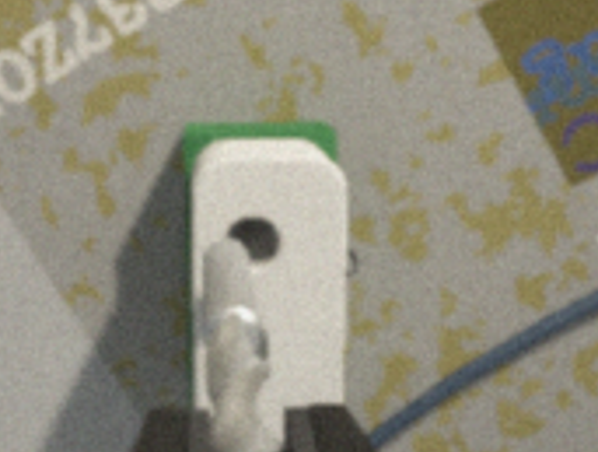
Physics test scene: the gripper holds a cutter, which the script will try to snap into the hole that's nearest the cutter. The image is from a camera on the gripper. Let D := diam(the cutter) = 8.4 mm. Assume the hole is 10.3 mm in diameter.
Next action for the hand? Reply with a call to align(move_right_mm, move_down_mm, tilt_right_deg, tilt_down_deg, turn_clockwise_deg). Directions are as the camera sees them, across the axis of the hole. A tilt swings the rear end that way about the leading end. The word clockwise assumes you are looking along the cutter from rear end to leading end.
align(5.2, -1.4, 0, 0, 0)
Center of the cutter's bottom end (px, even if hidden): (225, 260)
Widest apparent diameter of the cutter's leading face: 37 px
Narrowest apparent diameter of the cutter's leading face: 36 px
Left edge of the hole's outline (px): (225, 243)
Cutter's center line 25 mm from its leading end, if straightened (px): (230, 302)
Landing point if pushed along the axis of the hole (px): (224, 251)
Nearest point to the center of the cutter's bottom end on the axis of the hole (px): (254, 252)
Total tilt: 0 deg
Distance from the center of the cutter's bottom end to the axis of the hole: 5.4 mm
